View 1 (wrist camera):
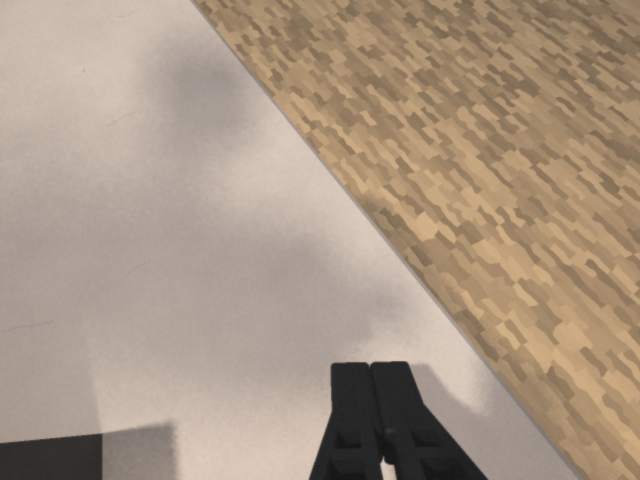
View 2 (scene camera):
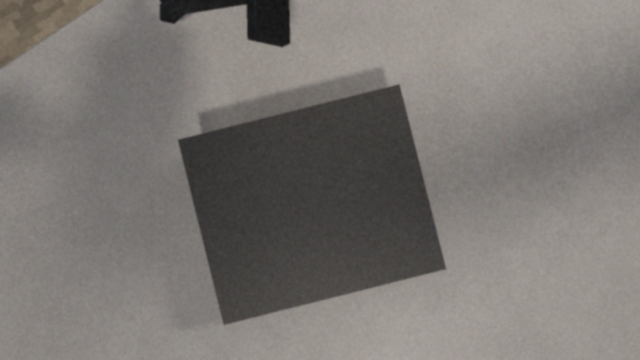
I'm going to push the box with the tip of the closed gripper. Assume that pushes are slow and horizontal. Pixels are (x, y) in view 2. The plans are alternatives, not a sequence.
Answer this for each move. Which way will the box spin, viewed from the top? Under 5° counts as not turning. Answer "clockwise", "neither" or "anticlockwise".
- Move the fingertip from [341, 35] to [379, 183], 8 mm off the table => clockwise
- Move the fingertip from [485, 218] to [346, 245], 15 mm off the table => clockwise
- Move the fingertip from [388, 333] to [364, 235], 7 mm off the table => anticlockwise
